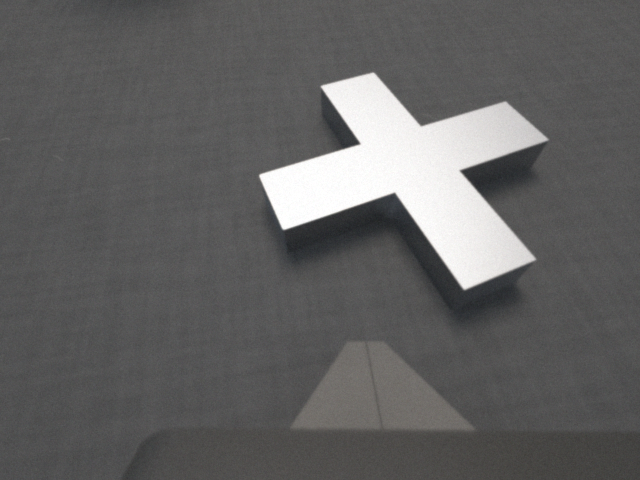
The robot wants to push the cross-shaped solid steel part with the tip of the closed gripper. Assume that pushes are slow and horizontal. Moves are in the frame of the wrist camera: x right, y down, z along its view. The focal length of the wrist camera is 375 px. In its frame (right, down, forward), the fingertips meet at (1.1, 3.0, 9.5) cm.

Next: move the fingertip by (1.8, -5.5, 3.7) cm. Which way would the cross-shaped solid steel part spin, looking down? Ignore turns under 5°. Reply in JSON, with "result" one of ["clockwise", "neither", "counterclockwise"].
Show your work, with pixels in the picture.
The push goes from (364, 359) to (403, 171).
In the picture, it goes mostly up.
The center of mass is at (405, 171).
The push's line passes through the center of mass.
Pushing up, through the center of mass, slides it with almost no turn.
Answer: {"result": "neither"}
